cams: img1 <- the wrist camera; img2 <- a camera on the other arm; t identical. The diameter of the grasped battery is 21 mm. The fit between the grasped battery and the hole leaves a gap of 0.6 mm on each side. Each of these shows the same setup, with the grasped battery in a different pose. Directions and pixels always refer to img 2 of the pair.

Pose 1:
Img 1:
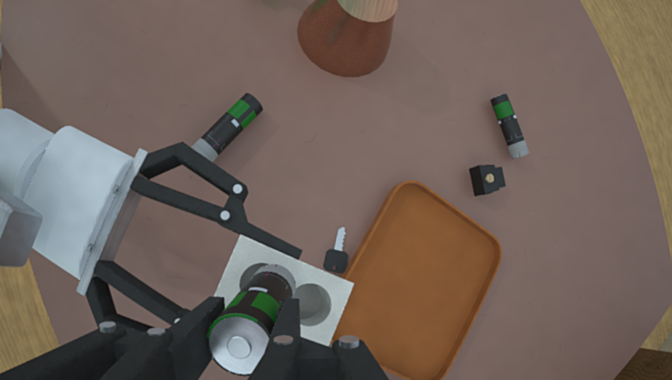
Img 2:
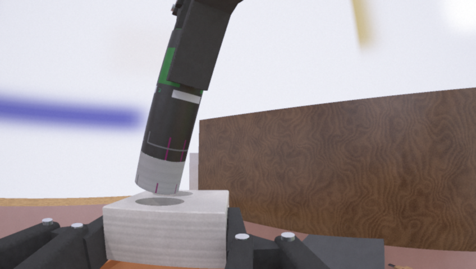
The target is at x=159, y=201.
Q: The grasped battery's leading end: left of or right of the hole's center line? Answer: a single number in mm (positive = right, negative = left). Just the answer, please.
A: -1.2

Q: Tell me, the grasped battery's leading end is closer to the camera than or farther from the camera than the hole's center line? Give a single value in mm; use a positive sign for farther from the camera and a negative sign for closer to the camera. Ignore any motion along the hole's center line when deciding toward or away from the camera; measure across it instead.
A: 5.1

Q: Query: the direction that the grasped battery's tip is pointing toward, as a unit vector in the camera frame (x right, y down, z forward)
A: [-0.26, 0.96, 0.07]

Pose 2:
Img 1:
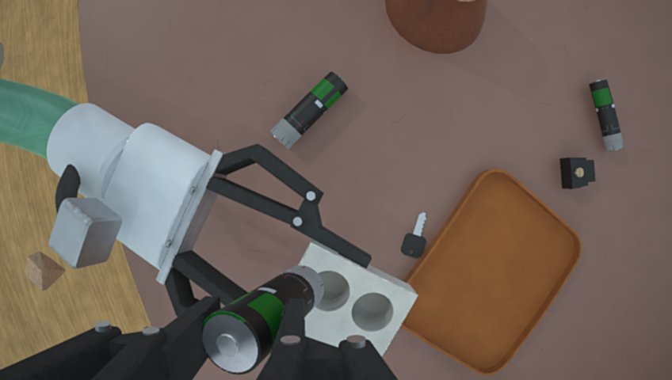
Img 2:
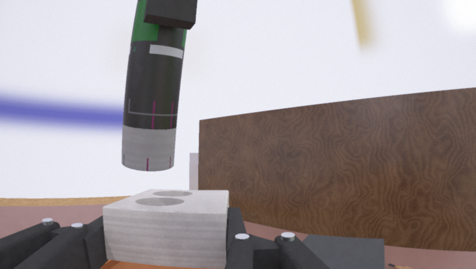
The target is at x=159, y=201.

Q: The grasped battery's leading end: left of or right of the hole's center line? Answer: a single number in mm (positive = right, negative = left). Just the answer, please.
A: -4.9

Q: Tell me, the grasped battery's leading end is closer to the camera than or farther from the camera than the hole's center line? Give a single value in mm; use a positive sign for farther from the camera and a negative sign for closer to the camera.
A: -13.0

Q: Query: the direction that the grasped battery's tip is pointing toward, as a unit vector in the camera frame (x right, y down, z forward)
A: [-0.11, 0.98, 0.14]

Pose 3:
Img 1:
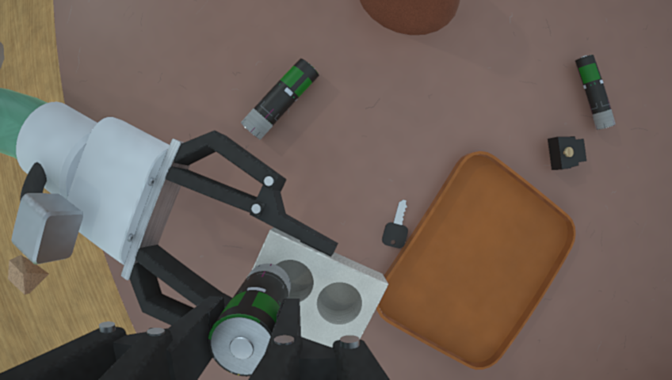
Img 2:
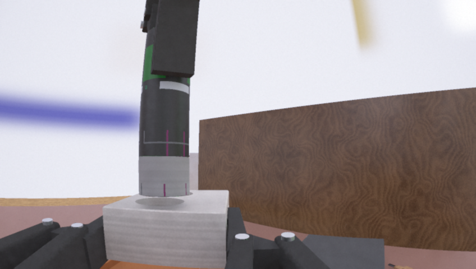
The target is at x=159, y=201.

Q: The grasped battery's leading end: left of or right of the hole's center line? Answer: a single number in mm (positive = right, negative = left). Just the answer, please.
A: 2.1

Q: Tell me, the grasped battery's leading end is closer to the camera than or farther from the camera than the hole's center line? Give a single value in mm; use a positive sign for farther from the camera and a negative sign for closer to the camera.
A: -9.9

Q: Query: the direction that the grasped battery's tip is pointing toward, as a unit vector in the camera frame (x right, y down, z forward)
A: [0.02, 0.99, -0.13]

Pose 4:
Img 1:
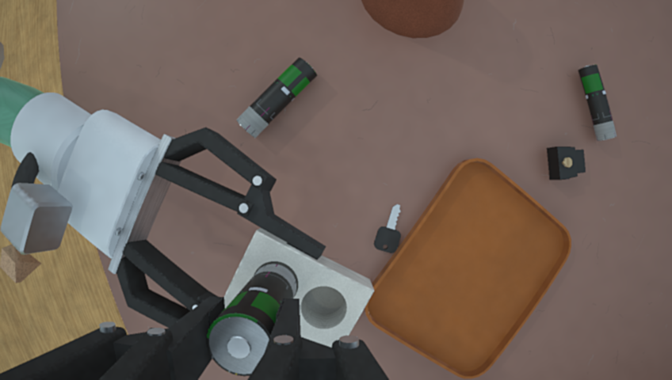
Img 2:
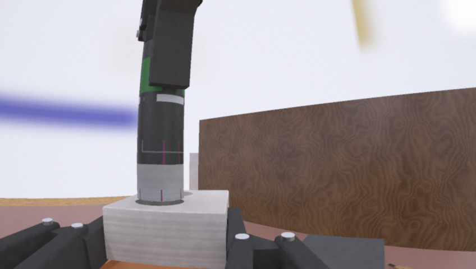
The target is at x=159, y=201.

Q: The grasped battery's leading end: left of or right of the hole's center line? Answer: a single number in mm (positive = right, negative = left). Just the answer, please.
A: 0.5

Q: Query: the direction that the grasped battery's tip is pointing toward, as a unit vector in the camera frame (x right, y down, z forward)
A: [0.00, 1.00, -0.08]

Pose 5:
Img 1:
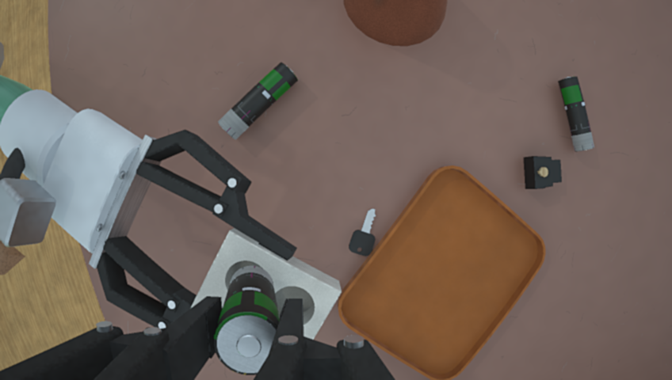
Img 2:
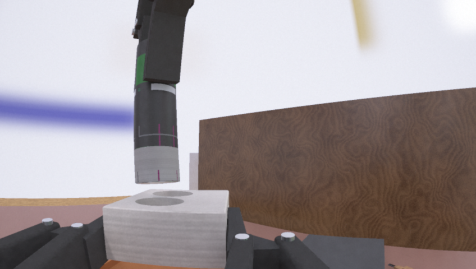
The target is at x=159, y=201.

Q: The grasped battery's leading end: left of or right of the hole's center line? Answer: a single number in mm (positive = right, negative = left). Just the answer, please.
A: -0.7

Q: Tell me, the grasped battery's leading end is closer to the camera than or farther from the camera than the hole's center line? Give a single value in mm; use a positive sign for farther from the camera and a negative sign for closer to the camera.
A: 4.0

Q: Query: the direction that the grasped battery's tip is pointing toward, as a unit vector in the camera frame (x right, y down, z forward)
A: [0.09, 0.97, -0.21]
